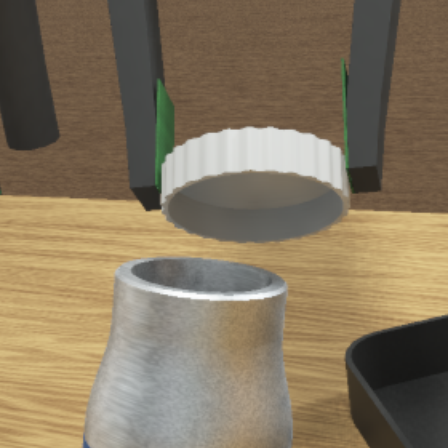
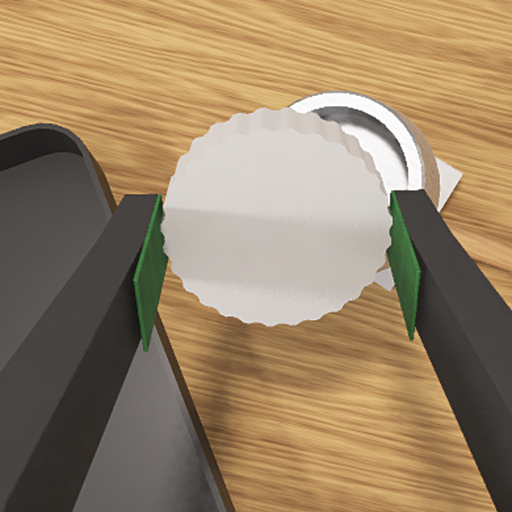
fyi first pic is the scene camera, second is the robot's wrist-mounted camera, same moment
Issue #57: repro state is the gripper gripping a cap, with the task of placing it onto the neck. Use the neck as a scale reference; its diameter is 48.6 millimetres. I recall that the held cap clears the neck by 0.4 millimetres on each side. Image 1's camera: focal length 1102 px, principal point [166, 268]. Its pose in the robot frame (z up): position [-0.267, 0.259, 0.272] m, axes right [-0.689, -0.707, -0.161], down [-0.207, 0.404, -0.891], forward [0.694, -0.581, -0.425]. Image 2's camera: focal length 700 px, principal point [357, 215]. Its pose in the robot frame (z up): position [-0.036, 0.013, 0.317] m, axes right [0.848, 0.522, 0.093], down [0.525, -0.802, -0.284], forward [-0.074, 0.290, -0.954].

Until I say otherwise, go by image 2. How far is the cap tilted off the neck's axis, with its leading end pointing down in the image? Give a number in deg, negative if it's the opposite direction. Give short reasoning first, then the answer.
Leading end at [278, 209]
10 mm back along its center line: [278, 229]
If it were straight, that would be at [270, 208]
The difference has a component of 21.7 px down in the image
At about 4.3 px/mm, that's 21.7 / 4.3 = 5.0 mm
Its rear end leans asin(5.0 / 10) = 30° that way, so its leading end points up in the image
Answer: -30
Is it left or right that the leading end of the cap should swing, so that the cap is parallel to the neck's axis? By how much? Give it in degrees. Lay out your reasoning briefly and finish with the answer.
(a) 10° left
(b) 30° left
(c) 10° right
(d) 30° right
Leading end at [278, 209]
10 mm back along its center line: [278, 229]
If it were straight, that would be at [270, 208]
The difference has a component of 7.5 px right
At about 4.25 px/mm, that's 7.5 / 4.25 = 1.8 mm
Its rear end leans asin(1.8 / 10) = 10° that way, so its leading end points left
Answer: c
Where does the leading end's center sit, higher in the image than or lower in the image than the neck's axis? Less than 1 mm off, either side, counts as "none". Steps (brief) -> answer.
Leading end at [278, 209], neck at [335, 178]
Gap along the axis ≈ 18.7 mm
Pushed straight on, it lands at [291, 210]
Its miss has a component of 31.5 px down in the image
Scale that way ≈ 3.68 px/mm
Offset = 31.5 / 3.68 = 8.6 mm
Answer: lower
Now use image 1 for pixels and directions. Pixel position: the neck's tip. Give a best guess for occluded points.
[201, 274]
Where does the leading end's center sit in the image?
[255, 209]
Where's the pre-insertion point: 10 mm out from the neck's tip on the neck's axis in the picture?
[204, 239]
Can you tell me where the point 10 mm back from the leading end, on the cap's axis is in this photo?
[254, 177]
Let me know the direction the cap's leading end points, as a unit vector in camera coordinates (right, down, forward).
[-0.02, 0.94, -0.34]
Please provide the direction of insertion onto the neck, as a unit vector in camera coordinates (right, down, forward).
[-0.08, 0.97, 0.22]
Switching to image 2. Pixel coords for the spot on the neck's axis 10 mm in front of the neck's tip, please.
[331, 176]
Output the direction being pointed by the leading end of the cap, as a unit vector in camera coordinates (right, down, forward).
[-0.11, -0.50, 0.86]
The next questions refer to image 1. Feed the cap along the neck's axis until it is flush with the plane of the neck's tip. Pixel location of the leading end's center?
[248, 274]
